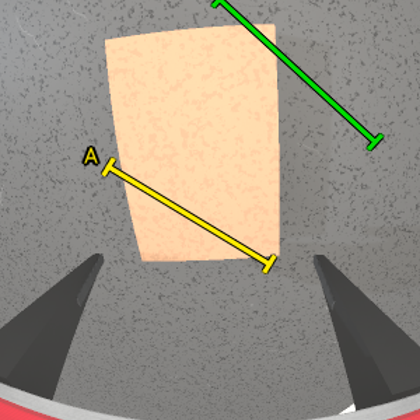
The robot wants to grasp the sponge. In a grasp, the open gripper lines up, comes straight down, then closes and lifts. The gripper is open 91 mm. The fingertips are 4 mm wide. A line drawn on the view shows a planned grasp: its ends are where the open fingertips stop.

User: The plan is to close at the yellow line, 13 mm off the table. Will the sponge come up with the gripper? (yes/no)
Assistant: no
